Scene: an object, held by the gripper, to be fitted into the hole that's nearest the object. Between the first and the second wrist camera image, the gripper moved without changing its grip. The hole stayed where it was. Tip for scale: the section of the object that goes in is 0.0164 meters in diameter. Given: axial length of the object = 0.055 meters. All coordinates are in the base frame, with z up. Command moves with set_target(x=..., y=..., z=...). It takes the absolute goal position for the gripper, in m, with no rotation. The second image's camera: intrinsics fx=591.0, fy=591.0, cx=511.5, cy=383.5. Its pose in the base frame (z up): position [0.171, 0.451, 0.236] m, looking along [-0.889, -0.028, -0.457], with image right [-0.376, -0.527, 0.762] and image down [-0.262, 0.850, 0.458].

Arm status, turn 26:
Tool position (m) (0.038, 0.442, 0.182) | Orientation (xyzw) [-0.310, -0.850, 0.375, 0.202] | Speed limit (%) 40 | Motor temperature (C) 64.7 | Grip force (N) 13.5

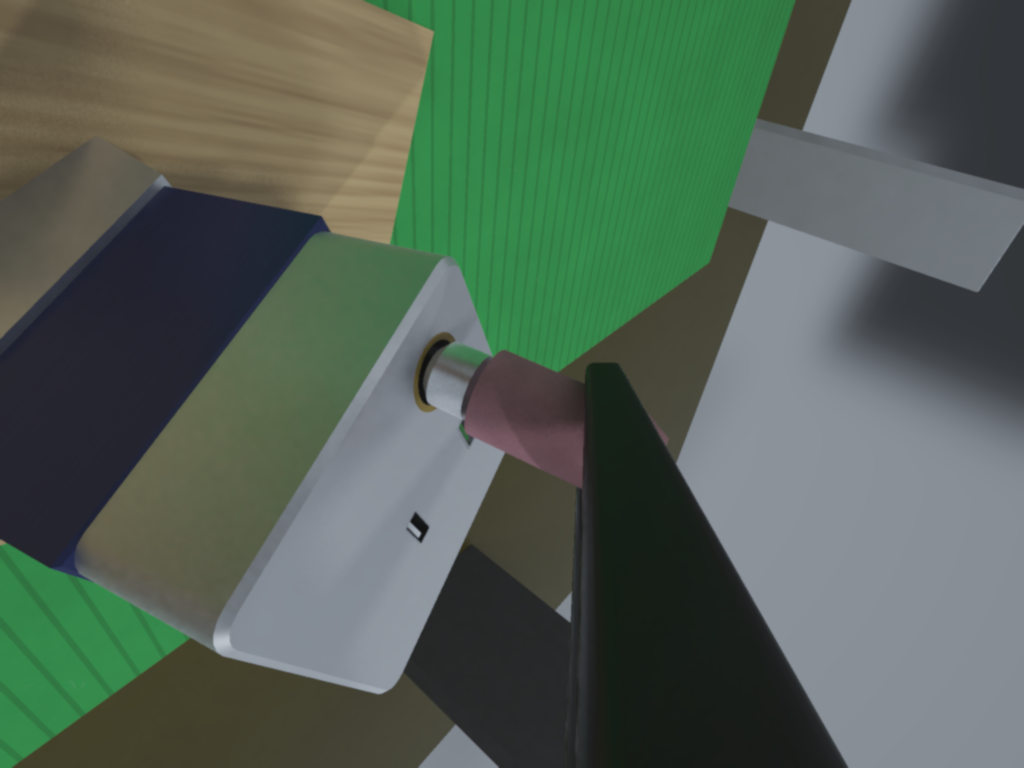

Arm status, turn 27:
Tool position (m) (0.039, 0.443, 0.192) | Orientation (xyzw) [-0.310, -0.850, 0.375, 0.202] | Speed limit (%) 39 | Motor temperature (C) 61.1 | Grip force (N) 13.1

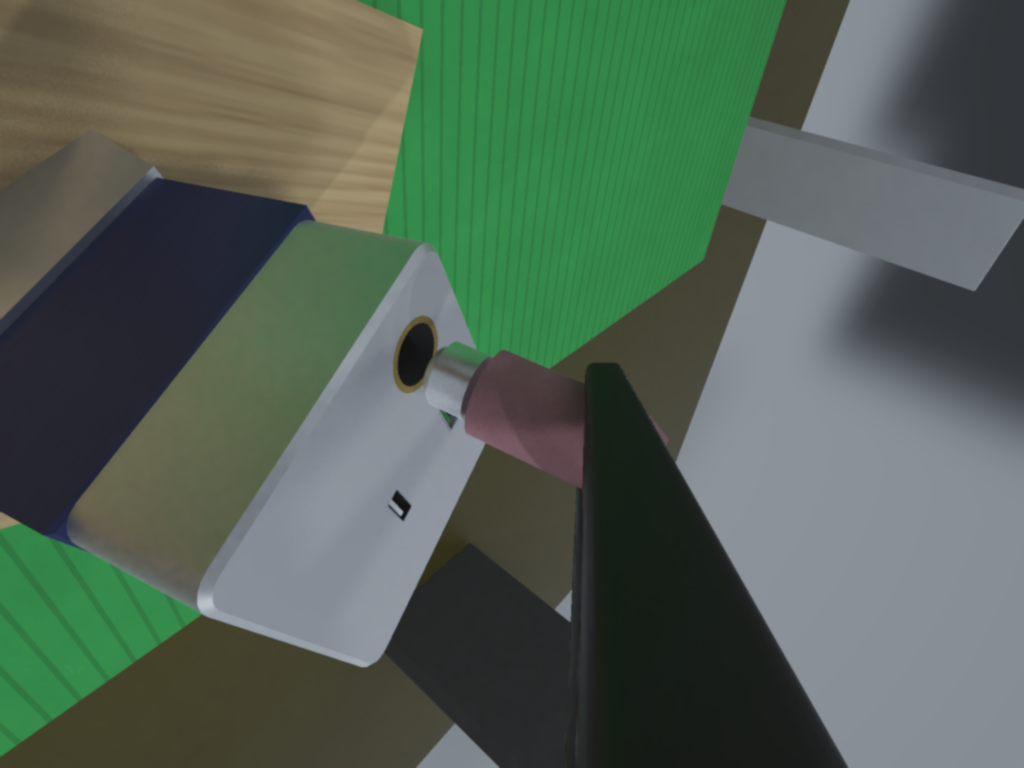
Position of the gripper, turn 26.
(0.038, 0.442, 0.182)
